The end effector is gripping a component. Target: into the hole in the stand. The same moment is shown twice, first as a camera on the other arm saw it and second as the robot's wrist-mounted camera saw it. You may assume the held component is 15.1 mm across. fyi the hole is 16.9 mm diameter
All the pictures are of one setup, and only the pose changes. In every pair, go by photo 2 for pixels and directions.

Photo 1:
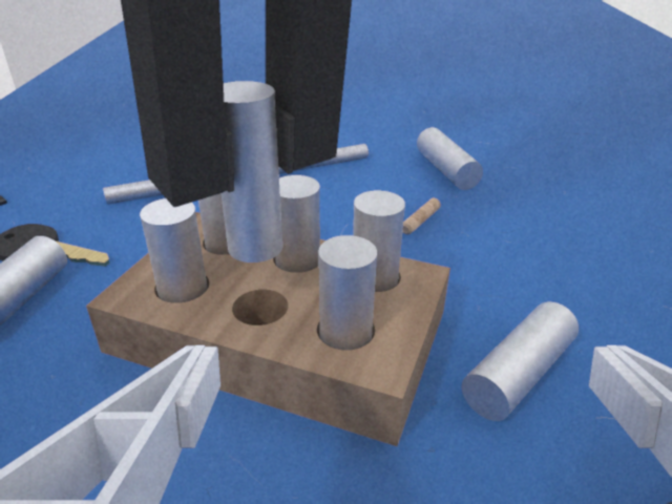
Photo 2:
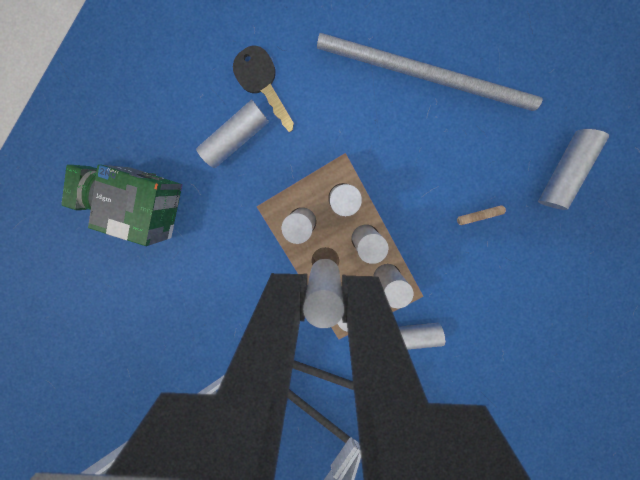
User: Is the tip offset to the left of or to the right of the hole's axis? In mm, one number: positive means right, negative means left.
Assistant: 0
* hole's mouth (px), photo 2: (325, 260)

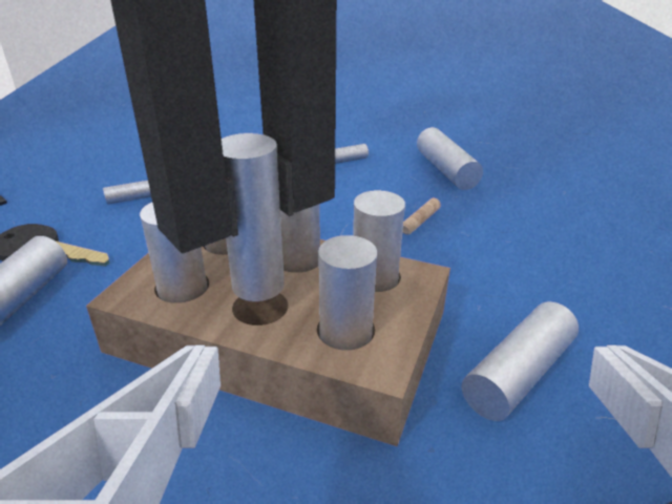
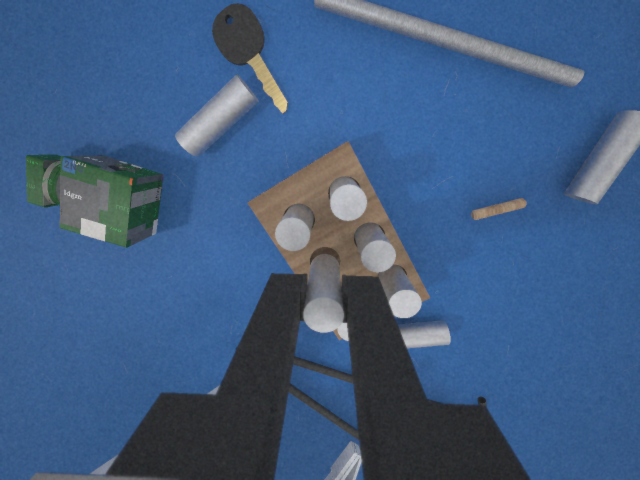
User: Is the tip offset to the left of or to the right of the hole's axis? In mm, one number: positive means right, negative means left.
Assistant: 0
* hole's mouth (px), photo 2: (325, 261)

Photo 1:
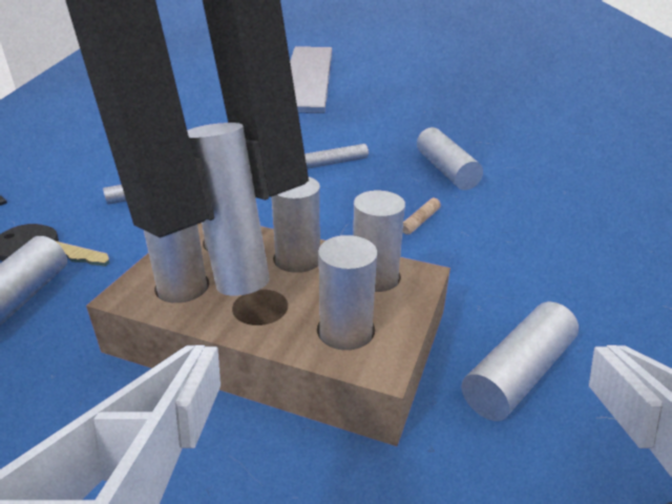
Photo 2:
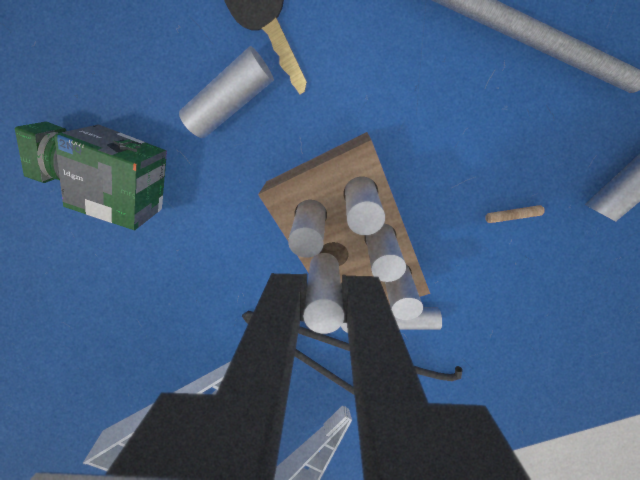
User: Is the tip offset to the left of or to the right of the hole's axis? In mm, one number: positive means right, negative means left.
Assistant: -5
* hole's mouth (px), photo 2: (333, 254)

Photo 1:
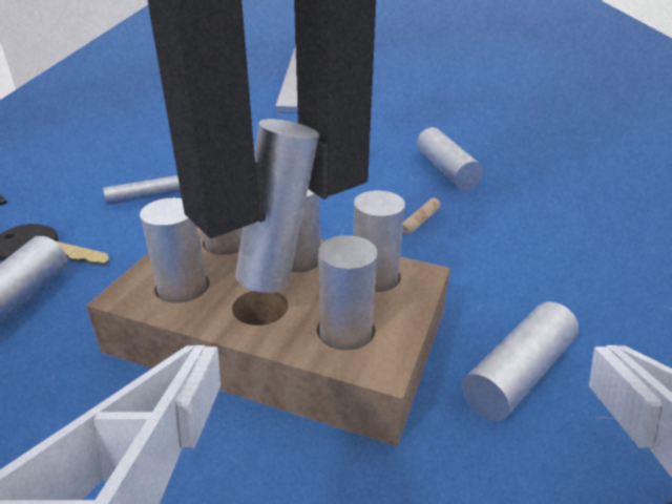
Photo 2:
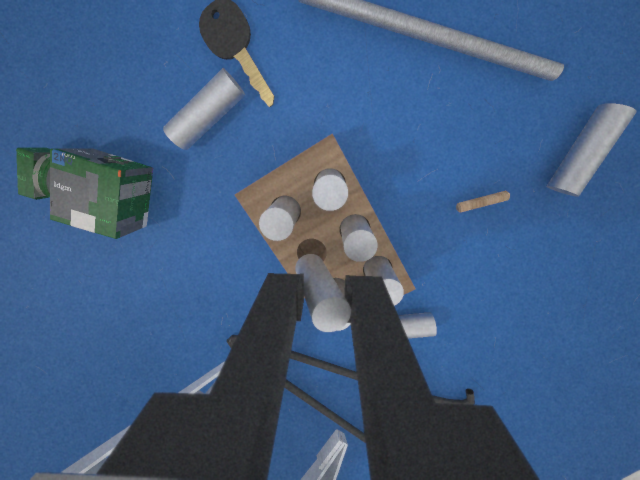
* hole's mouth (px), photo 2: (311, 252)
